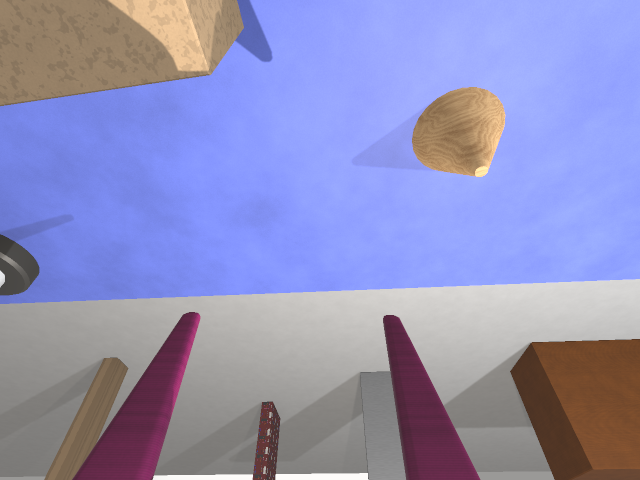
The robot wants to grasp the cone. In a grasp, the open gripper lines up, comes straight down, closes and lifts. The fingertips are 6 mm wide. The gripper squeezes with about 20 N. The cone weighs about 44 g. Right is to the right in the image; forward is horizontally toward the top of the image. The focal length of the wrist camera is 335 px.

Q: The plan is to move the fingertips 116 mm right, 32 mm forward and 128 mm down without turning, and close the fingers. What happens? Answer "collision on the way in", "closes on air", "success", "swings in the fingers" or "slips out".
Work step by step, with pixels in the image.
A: Open fingertips: (427, 109) and (548, 112)
Their height above the table: 34 mm
Way in: clear.
Between the pads: nothing. They close 13 mm to the side of it.
Answer: closes on air

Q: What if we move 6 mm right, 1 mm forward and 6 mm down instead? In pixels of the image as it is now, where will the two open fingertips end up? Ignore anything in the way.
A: (215, 302) and (394, 305)

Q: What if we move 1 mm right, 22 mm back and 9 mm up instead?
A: (209, 360) and (381, 362)
